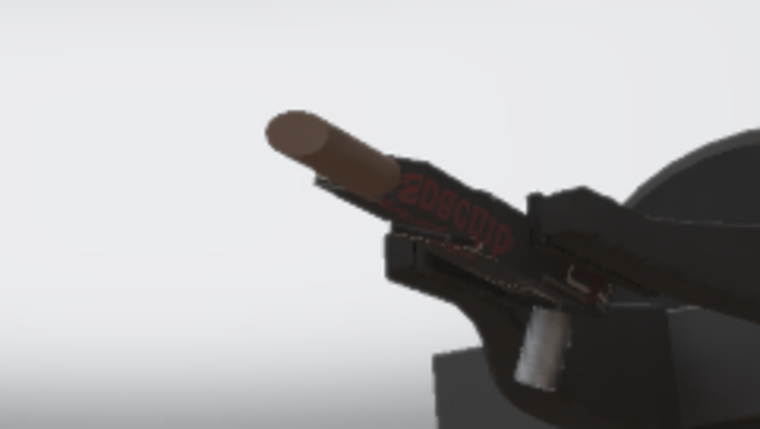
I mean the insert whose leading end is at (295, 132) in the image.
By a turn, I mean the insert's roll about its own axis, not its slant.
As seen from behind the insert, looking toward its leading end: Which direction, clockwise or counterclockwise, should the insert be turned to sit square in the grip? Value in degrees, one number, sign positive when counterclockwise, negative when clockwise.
-21

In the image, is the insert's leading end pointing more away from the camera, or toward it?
toward

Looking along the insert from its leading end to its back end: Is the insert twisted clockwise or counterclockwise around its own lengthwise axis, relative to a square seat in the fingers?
clockwise

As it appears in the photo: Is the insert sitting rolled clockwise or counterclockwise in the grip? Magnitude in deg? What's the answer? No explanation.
clockwise, 21 degrees
